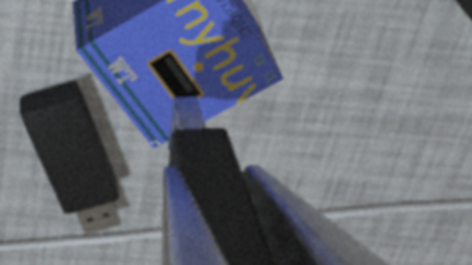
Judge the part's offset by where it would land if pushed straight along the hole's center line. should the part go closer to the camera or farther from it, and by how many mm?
closer to the camera, 1 mm

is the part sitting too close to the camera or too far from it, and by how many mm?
too far from the camera, 1 mm

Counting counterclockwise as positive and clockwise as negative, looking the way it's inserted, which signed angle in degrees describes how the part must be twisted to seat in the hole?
34°

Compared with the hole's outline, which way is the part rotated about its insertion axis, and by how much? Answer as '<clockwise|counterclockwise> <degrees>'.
clockwise 34

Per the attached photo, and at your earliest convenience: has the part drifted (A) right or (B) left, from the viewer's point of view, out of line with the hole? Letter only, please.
B

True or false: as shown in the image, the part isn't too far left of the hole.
False

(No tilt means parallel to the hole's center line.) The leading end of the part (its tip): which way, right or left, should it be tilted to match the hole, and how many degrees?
Right, 2°

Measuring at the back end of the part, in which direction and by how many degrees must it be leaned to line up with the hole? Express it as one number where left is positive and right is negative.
+2°

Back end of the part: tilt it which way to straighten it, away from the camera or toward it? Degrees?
Toward the camera, 2°
